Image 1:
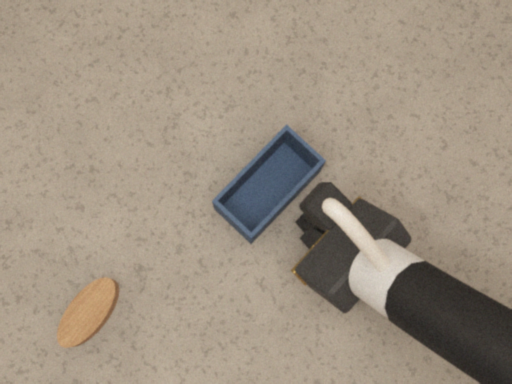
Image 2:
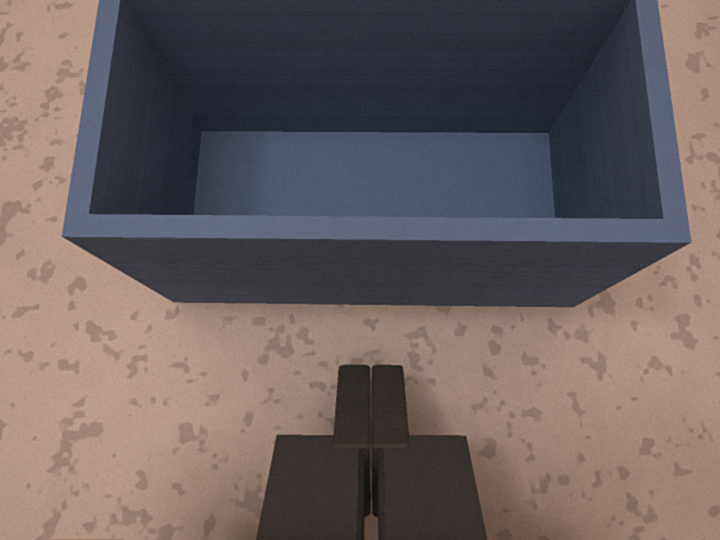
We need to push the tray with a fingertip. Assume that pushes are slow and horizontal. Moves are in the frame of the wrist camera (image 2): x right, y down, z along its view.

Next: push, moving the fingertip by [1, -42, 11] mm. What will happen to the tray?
It slides along with almost no turn.

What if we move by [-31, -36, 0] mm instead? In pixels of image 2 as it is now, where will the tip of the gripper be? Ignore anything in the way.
[232, 242]
